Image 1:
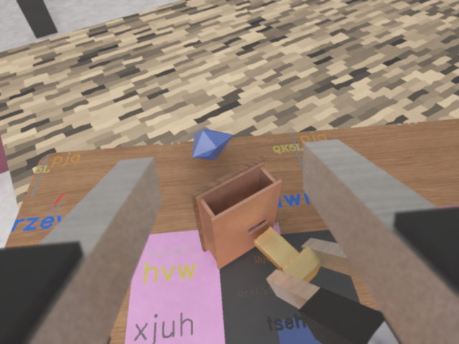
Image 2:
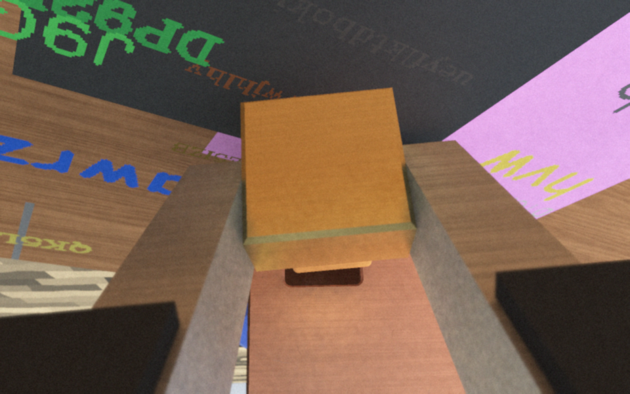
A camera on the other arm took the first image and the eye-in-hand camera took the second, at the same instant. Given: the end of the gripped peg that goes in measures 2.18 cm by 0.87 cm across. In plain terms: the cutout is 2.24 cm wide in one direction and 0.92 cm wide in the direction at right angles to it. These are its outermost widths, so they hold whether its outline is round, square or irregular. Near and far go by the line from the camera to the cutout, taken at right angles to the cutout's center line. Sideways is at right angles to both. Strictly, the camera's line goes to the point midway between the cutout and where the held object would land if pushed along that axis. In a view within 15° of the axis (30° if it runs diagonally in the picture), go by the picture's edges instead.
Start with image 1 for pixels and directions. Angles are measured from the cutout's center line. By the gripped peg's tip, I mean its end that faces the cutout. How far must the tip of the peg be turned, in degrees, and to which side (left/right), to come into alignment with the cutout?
7 degrees, right
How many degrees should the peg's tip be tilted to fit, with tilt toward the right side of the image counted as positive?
7°
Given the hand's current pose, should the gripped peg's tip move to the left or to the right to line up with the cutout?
Right
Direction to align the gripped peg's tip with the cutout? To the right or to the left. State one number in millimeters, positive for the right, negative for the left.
2.0
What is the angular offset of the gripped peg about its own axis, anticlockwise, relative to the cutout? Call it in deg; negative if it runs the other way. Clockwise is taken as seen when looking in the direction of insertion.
2
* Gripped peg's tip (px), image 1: (261, 234)
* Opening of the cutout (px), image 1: (258, 226)
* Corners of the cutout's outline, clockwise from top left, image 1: (248, 230), (267, 218), (267, 223), (248, 234)
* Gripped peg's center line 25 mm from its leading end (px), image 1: (281, 253)
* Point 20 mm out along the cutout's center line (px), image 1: (271, 242)
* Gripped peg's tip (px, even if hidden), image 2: (331, 256)
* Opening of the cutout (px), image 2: (322, 269)
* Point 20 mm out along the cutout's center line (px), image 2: (329, 244)
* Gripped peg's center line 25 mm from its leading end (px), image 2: (328, 221)
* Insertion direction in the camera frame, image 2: [-0.07, 0.45, 0.89]
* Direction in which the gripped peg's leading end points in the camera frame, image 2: [0.06, 0.43, 0.90]
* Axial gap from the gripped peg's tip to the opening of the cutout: 8.5 mm
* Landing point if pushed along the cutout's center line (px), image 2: (328, 266)
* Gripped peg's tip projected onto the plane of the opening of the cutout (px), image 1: (256, 227)
